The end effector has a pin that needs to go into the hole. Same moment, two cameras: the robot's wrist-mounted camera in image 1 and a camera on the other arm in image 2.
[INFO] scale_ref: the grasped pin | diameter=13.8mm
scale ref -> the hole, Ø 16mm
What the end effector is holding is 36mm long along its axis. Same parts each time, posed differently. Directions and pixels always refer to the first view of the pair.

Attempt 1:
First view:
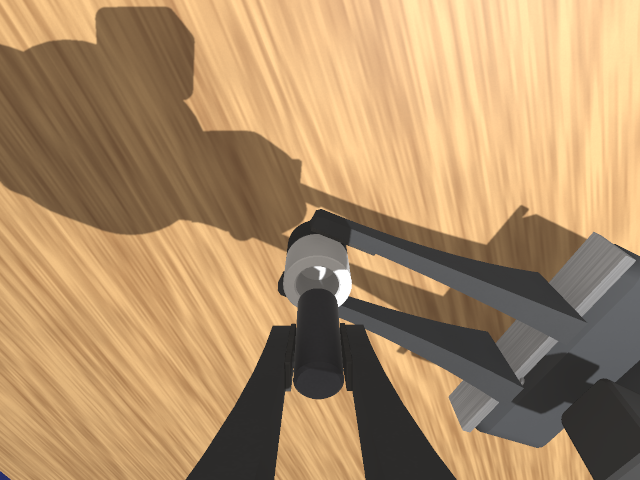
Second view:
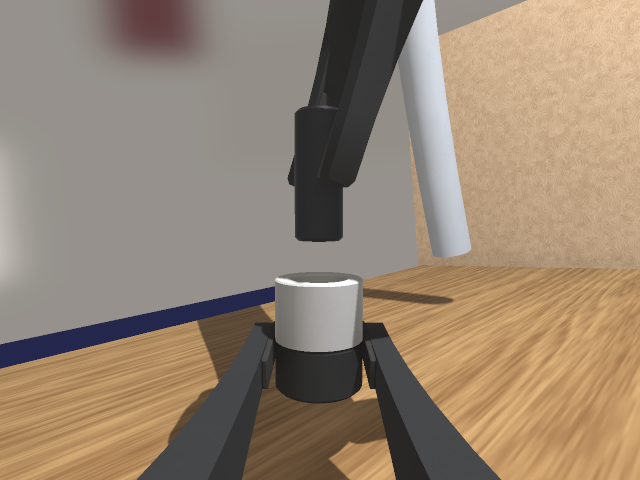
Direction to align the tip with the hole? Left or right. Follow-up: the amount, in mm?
0 mm

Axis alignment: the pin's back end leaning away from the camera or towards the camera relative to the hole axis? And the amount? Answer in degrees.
0.0°

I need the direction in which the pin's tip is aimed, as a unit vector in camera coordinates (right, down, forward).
[-0.01, -0.46, 0.89]

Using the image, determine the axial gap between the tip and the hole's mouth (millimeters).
11 mm

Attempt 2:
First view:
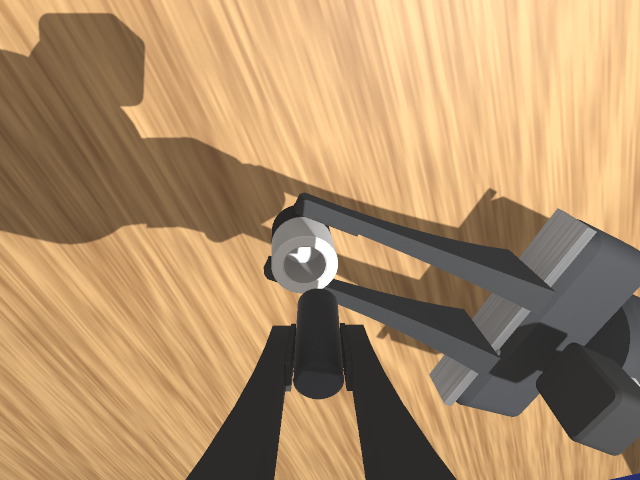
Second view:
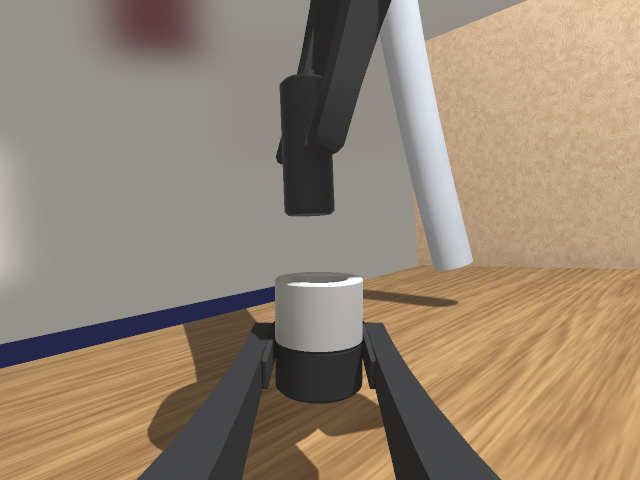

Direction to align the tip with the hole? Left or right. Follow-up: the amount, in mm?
left, 3 mm

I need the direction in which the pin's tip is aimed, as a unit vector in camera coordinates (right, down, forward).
[-0.01, -0.46, 0.89]

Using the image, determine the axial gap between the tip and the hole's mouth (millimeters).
18 mm

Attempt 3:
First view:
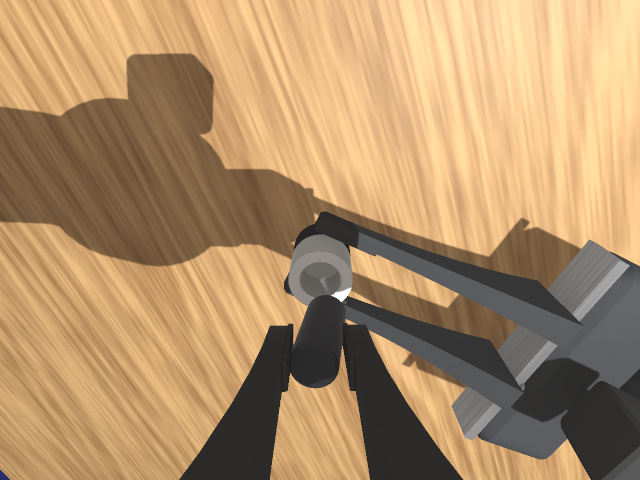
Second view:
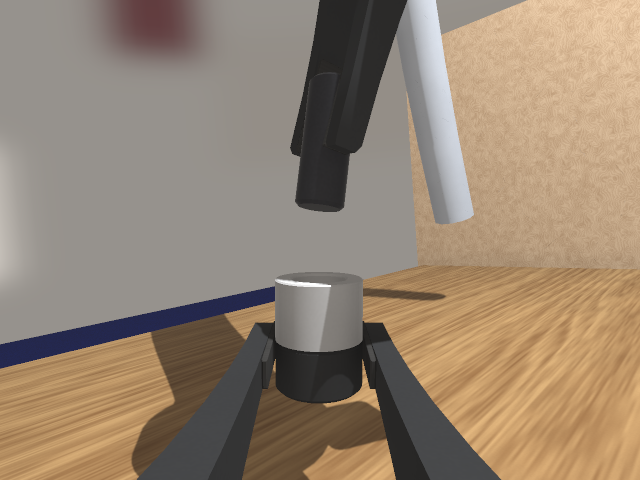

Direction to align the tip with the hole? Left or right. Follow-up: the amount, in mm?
left, 3 mm

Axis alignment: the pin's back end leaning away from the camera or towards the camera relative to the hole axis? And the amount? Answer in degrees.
towards, 9.8°

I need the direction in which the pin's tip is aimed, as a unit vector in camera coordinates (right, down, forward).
[0.12, -0.23, 0.97]

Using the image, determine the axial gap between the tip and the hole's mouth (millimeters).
20 mm

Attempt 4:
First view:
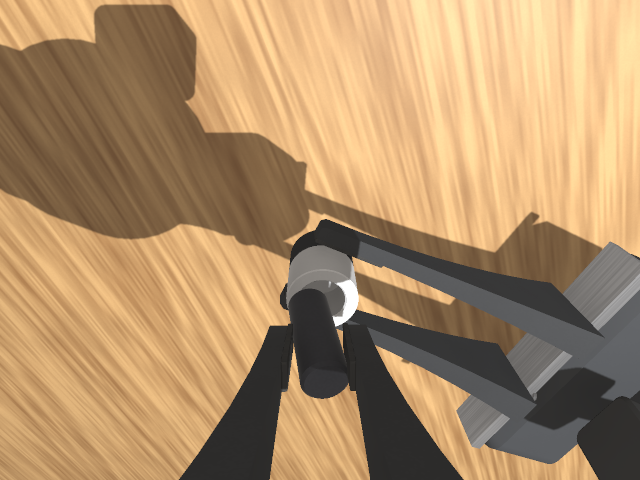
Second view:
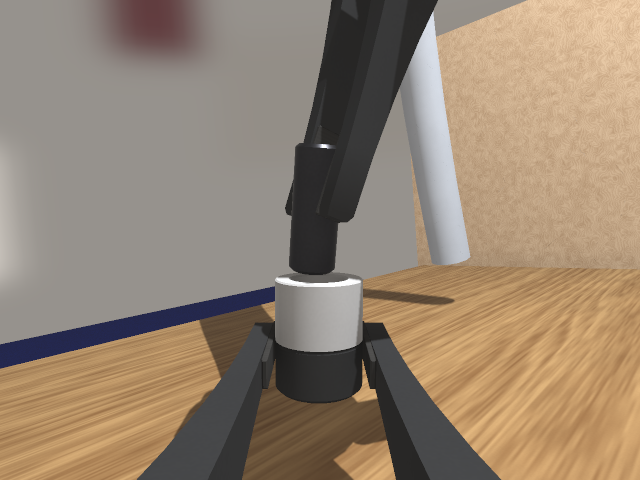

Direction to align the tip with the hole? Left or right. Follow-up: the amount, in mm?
right, 5 mm

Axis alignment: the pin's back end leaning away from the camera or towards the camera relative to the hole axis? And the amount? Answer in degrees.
towards, 0.2°

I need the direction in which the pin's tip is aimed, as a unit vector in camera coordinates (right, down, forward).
[-0.16, -0.45, 0.88]

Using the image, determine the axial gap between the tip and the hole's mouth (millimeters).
2 mm

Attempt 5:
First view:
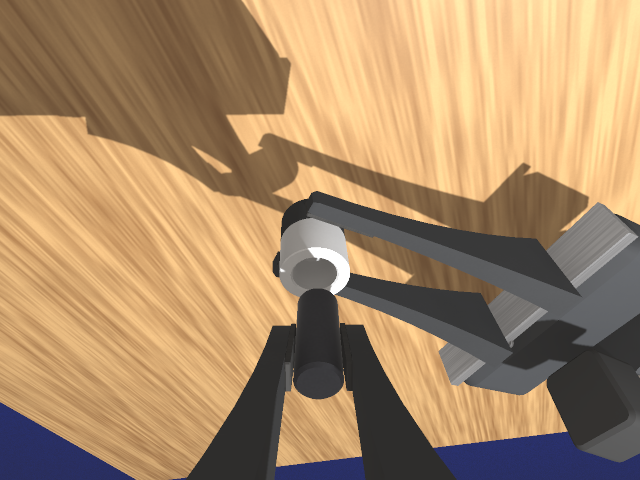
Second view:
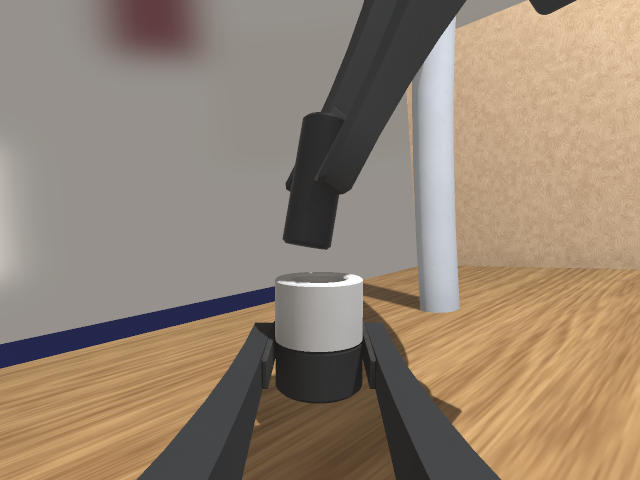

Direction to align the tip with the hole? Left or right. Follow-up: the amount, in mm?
0 mm

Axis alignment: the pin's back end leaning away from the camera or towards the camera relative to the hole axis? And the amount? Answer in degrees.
towards, 11.5°

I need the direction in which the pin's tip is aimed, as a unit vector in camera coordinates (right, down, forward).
[-0.01, -0.46, 0.89]

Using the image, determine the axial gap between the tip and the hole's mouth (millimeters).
9 mm
